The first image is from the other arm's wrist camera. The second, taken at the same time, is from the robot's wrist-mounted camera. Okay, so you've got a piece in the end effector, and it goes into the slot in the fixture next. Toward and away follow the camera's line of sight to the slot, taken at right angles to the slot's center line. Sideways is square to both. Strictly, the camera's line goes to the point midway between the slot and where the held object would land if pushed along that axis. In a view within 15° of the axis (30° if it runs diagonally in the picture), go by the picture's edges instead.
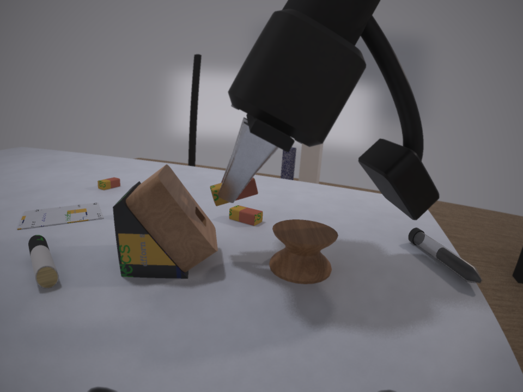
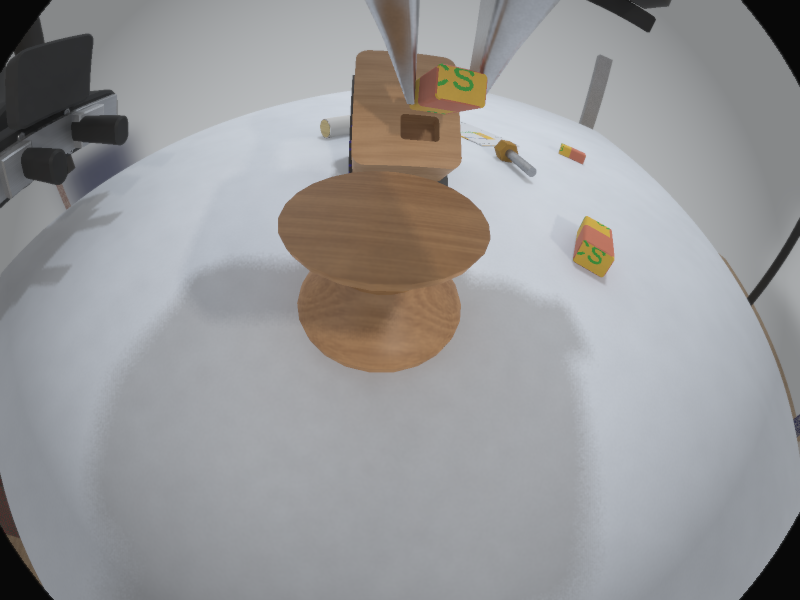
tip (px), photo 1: [212, 196]
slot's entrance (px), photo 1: [200, 216]
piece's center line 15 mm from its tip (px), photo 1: [235, 189]
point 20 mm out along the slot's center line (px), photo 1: [226, 198]
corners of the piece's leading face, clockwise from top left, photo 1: [209, 186], [211, 190], [216, 206], [213, 200]
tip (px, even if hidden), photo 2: [430, 98]
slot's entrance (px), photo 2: [420, 127]
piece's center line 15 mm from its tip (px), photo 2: [446, 91]
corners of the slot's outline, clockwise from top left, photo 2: [400, 113], [439, 117], [439, 142], [400, 139]
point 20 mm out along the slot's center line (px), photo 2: [433, 104]
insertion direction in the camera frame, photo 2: [-0.14, -0.18, 0.97]
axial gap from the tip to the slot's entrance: 13.7 mm
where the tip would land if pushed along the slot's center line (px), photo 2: [421, 114]
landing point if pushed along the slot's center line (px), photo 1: [195, 208]

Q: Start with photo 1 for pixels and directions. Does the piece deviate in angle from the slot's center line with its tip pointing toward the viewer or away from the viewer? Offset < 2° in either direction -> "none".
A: toward

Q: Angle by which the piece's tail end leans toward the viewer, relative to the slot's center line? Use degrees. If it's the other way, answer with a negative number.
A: -10

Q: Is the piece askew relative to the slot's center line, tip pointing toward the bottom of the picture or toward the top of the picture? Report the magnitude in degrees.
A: 18° up

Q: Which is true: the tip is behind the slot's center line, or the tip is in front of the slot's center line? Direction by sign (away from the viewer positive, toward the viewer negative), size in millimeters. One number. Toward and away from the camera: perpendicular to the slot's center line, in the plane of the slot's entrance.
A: -0.8

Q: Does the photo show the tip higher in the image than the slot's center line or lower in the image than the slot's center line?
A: higher

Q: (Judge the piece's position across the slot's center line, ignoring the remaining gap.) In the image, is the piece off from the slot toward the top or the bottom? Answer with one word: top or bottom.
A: top

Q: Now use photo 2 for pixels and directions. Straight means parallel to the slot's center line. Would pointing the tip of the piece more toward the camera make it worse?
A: No

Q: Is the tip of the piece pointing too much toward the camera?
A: No
